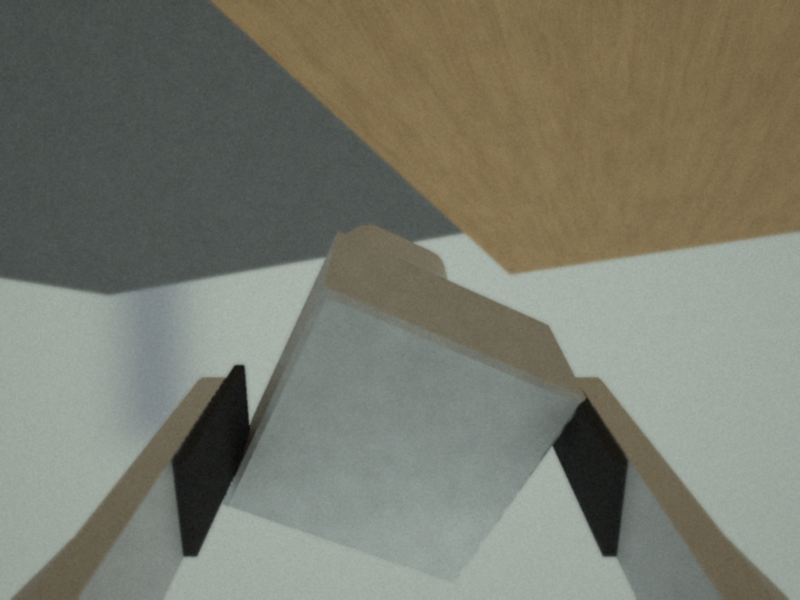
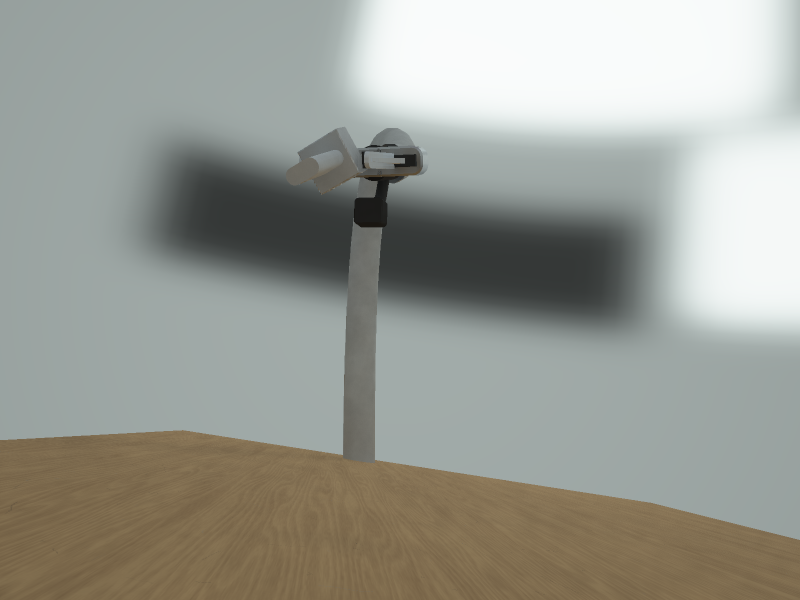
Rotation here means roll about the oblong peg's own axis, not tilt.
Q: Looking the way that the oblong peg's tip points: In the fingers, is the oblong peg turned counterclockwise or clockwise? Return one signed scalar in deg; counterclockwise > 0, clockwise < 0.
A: -26

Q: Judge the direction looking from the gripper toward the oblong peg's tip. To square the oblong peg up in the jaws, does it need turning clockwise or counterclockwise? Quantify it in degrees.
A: Counterclockwise, 26°

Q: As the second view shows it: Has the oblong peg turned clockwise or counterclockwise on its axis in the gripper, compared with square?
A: Counterclockwise

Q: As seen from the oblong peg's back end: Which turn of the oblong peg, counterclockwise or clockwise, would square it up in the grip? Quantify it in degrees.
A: Counterclockwise, 26°

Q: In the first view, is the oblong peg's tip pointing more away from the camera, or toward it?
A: Away
